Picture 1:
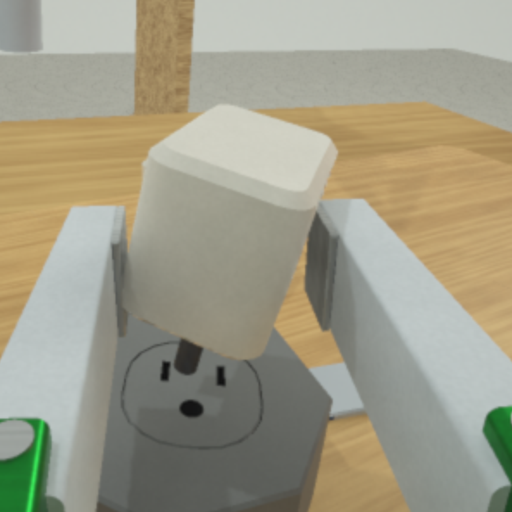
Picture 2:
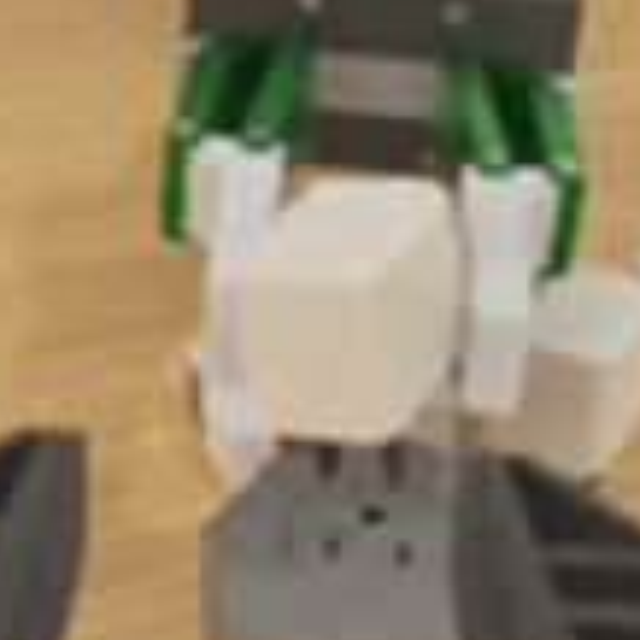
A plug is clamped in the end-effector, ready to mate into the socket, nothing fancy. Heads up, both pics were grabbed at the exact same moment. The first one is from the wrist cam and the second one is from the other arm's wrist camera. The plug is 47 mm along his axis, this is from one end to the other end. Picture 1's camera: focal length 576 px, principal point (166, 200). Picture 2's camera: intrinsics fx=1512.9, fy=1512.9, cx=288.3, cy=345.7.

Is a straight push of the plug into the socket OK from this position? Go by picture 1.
Not yet. Swing the plug's top 9° left, pivoting on its tip. Roll it 18° counterclockwise, as seen from its top. Shift the plug 3.6 mm away from the camera. Then guide it straight in.
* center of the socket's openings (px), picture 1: (192, 389)
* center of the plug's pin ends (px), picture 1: (194, 351)
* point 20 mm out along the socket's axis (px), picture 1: (198, 313)
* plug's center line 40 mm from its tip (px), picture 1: (245, 175)
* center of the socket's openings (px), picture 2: (369, 534)
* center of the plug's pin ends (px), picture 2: (375, 462)
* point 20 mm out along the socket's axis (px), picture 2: (373, 441)
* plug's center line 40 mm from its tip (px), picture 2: (345, 259)
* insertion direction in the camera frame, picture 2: [-0.01, 0.87, 0.49]
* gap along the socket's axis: 13.1 mm
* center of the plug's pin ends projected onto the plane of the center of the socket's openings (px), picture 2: (372, 522)
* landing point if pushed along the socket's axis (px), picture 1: (190, 400)
